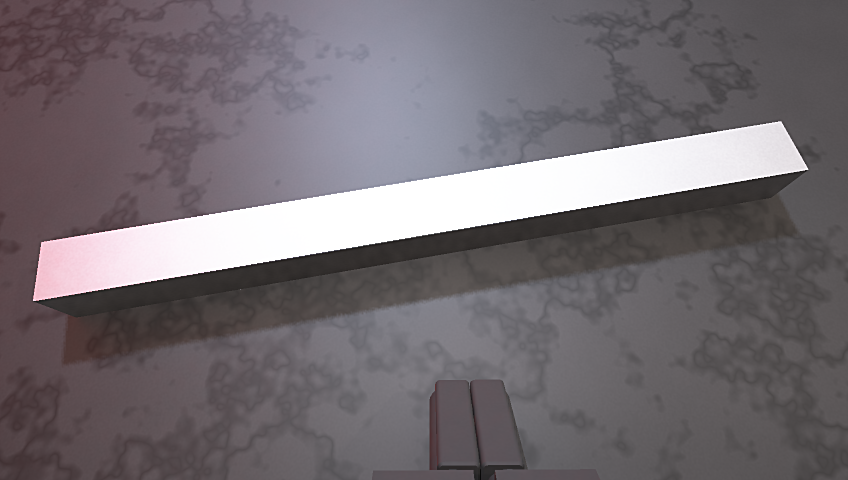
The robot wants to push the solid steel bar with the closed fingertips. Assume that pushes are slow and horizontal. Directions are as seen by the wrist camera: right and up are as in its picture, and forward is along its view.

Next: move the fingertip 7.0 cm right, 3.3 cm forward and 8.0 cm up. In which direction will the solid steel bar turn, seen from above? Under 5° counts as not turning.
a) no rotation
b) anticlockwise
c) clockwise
b

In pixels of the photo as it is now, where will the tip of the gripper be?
(667, 133)

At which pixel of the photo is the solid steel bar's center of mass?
(432, 218)

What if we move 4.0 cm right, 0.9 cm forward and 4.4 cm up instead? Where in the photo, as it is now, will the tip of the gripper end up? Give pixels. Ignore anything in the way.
(604, 238)

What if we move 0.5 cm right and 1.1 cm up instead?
(488, 359)

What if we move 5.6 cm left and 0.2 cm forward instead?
(265, 398)
